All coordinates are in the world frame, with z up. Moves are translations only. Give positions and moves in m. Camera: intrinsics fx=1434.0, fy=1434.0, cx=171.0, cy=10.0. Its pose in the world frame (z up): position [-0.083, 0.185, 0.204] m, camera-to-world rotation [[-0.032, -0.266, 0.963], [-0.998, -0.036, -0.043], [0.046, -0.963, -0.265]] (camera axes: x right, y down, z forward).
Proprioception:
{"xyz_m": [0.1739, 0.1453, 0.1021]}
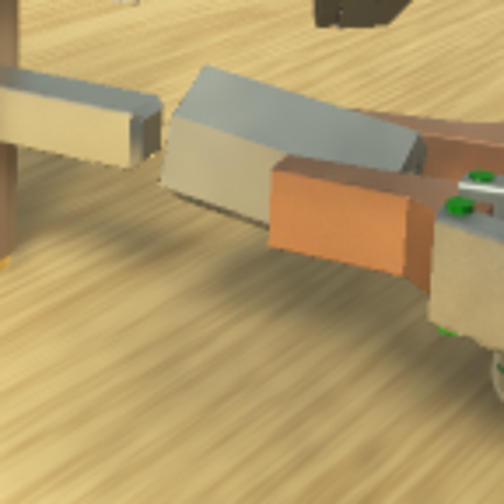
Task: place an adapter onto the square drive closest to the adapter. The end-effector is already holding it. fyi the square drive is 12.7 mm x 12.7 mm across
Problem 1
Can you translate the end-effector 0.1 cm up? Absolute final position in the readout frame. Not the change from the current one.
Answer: [0.1739, 0.1453, 0.1031]
